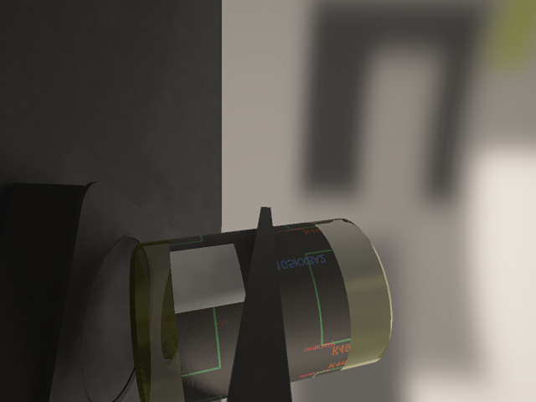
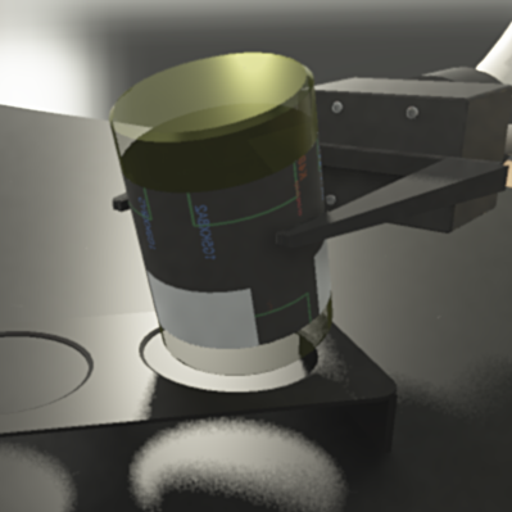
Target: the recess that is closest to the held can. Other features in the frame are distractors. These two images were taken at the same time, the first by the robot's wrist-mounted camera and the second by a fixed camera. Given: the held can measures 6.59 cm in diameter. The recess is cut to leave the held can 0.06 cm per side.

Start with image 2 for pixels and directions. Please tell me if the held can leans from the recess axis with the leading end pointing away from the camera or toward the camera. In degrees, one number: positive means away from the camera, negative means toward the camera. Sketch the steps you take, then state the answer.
If it were straight, the held can would be seen about 67° from end-on
It's seen about 53° from end-on
Its tail end leans 67 - 53 = 14° toward the camera, so its leading end points away from the camera
Final answer: +14

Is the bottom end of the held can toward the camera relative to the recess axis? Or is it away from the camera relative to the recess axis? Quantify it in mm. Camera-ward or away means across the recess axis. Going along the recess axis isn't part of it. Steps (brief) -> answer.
Image 2: leading end at (245, 323), recess at (229, 348)
Image 1: leading end at (141, 324), recess at (126, 316)
Let g be the gap along the axis, d the offset away from image 2's camera, and s the offset to the right in image 2
s ≈ 5.7 mm
In image 2 it looks 10.2 mm out along the axis: 0.91 g + 0.42 d = 10.2
In image 1 it looks 3.0 mm across the axis (down is positive): 0.98 d - 0.21 s = 3.0
Solving: g = 9.2 mm, d = 4.3 mm
Final answer: away, 4.3 mm

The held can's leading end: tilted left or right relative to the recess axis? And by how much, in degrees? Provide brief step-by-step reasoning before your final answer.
Leading end at (245, 323)
50 mm back along its center line: (227, 211)
If it were straight, that would be at (249, 196)
The difference has a component of 22.0 px left
At about 2.83 px/mm, that's 22.0 / 2.83 = 7.8 mm
Its tail end leans asin(7.8 / 50) = 9° that way, so its leading end points right
Final answer: right, 9°

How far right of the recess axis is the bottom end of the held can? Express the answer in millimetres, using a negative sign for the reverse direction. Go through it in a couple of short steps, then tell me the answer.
Leading end at (245, 323), recess at (229, 348)
Gap along the axis ≈ 9.3 mm
Pushed straight in, it lands at (244, 344)
Its miss has a component of 14.7 px right
Scale that way ≈ 2.59 px/mm
Offset = 14.7 / 2.59 = 5.7 mm
Final answer: +5.7
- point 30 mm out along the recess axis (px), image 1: (196, 319)
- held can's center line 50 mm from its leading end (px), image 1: (260, 303)
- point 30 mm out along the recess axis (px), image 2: (231, 276)
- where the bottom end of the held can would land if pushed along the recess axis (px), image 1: (118, 323)

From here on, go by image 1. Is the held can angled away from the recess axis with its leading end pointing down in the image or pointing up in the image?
down

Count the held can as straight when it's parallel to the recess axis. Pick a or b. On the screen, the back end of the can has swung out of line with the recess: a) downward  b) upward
b
